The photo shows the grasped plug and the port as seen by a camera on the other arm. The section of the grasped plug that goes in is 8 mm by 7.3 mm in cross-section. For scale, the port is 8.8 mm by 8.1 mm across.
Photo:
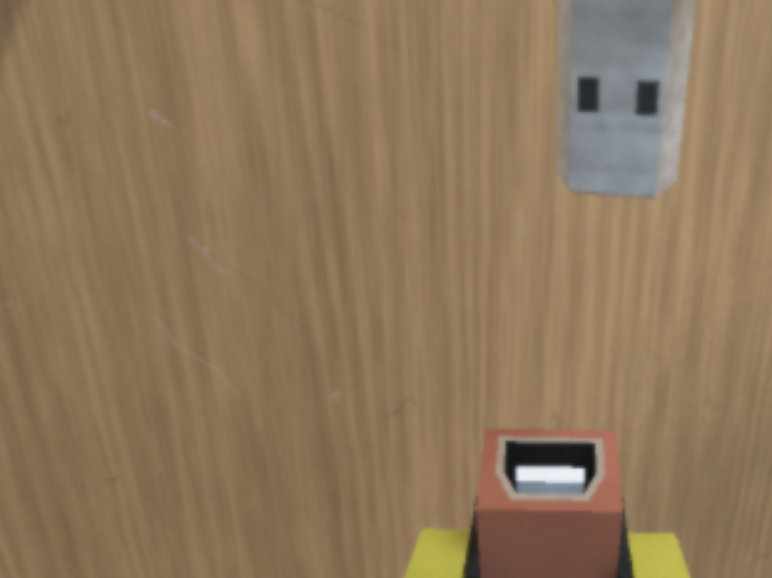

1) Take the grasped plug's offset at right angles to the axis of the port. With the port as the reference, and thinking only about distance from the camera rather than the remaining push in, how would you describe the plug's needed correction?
Further from the camera
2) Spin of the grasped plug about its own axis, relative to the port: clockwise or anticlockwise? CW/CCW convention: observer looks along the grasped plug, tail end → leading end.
clockwise
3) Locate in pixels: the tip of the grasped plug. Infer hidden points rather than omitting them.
[617, 177]
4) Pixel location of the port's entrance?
[550, 467]
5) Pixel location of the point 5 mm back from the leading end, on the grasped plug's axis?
[622, 92]
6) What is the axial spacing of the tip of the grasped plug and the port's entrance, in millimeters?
26.8
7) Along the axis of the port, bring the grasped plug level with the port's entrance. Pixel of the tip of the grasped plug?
[595, 488]
